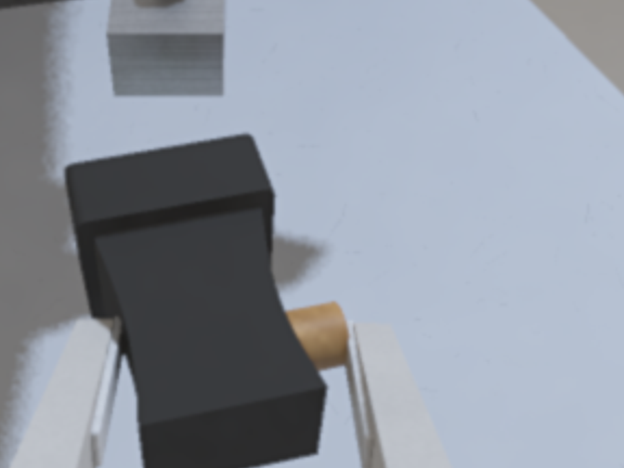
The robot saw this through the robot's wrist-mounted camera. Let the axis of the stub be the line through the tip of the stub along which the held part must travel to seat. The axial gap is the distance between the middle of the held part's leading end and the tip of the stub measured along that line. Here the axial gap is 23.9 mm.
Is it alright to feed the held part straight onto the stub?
Not yet. Swing the held part's rear end 15° to the left, pivoting on its leading end. Move the held part 1.1 mm to the left and 6.9 mm nearer to the camera. Then push it straight on.
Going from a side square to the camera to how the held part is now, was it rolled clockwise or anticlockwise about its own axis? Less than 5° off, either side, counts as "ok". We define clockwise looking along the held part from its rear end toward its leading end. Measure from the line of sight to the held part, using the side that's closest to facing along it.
Clockwise
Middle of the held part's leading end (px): (162, 201)
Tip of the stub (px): (166, 66)
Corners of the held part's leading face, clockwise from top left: (61, 163), (254, 130), (250, 234), (79, 266)
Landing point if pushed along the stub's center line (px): (170, 99)
